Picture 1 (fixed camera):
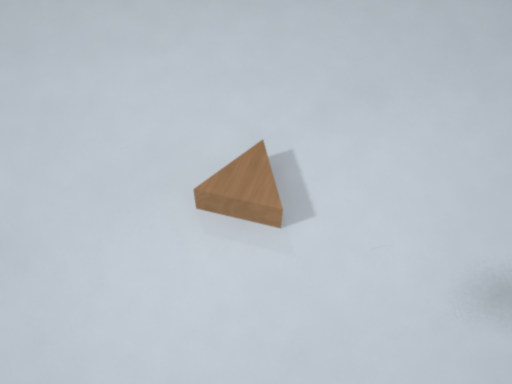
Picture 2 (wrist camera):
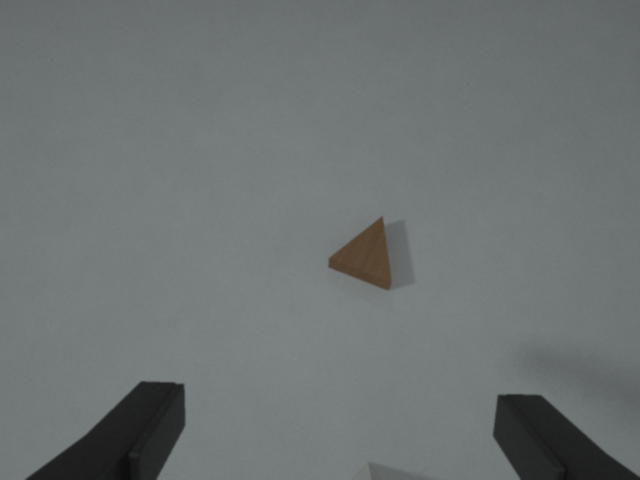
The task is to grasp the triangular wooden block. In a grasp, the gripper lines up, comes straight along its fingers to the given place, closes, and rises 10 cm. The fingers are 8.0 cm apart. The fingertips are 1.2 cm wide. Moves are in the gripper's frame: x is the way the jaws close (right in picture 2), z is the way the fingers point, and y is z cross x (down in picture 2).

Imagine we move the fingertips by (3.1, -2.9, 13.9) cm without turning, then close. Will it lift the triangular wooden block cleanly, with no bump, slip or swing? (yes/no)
no
